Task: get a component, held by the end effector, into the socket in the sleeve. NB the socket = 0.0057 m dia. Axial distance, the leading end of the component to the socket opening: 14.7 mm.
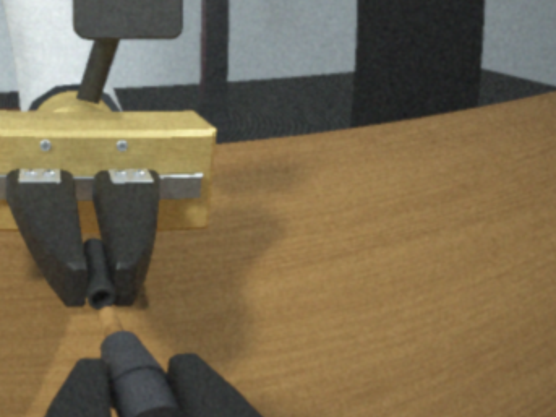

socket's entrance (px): (101, 299)
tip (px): (106, 314)
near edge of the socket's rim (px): (100, 291)
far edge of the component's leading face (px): (107, 321)
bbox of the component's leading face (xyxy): [96, 306, 115, 321]
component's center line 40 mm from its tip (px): (148, 413)
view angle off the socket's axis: 31°
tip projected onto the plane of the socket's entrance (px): (101, 288)
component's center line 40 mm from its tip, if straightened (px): (123, 411)
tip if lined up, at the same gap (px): (106, 326)

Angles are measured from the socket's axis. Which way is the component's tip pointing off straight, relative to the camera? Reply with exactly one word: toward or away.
toward

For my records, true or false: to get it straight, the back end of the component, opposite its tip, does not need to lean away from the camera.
True

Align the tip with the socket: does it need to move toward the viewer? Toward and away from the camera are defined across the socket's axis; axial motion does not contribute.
no

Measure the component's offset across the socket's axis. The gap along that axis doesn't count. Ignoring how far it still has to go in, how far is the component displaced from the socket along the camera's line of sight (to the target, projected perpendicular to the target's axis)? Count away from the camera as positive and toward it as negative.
-4 mm
